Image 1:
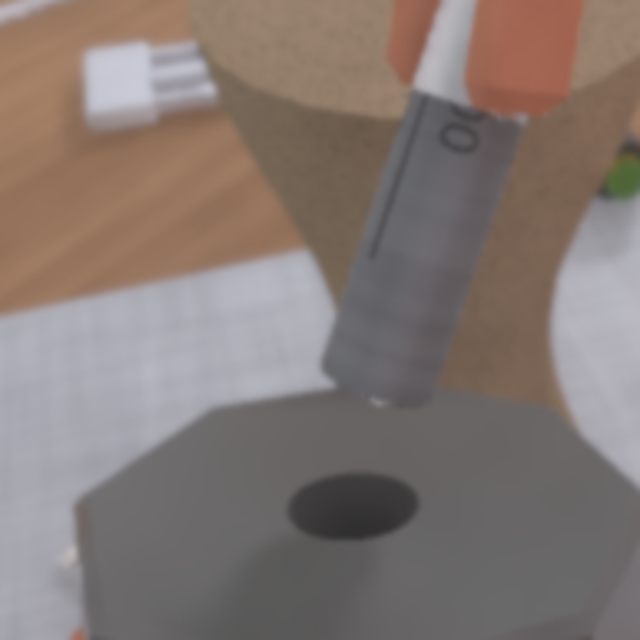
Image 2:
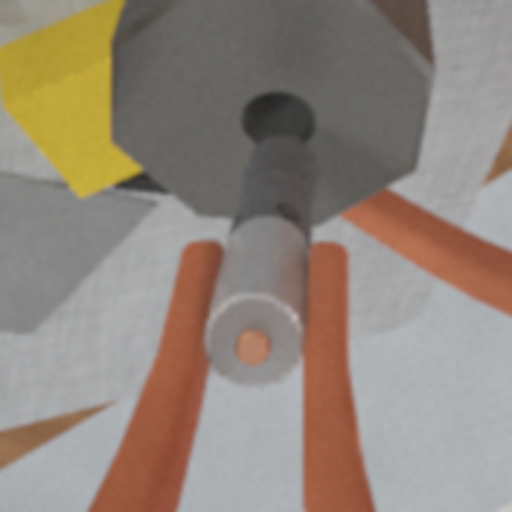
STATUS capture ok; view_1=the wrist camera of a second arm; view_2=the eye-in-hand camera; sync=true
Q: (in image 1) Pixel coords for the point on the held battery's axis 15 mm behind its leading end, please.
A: [427, 226]
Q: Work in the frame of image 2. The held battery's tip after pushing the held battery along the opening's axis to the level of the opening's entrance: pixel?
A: [286, 113]
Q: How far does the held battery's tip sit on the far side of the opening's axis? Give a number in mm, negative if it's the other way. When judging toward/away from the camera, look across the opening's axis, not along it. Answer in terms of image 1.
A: -0.6
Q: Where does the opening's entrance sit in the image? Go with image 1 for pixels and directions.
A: [353, 504]
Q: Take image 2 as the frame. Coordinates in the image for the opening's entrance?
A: [278, 121]
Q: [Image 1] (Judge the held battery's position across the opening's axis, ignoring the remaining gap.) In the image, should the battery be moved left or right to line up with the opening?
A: Left
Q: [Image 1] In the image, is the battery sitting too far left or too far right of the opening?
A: Right
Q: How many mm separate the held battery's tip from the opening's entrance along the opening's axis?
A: 11.7 mm
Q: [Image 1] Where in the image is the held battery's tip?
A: [374, 386]
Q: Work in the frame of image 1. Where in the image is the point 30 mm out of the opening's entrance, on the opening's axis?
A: [345, 185]
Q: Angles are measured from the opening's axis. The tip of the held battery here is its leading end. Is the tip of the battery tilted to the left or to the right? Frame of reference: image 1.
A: The tip is tilted to the left.
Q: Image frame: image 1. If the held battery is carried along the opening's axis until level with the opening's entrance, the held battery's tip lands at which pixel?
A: [376, 506]
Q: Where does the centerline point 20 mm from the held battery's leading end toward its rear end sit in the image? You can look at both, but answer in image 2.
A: [271, 232]
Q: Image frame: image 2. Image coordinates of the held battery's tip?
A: [281, 167]
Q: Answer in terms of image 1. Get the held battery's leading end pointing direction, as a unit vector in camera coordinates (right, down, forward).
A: [-0.32, 0.95, 0.01]
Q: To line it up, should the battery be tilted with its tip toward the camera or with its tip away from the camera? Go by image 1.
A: Tilt it 8° with its tip away from the camera.
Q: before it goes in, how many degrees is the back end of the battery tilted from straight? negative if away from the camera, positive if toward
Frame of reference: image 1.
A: -8°
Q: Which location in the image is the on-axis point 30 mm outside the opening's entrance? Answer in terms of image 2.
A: [263, 279]
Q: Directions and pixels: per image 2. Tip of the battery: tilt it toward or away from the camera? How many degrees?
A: Toward, 21°
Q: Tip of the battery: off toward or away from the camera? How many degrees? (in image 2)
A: Away, 21°
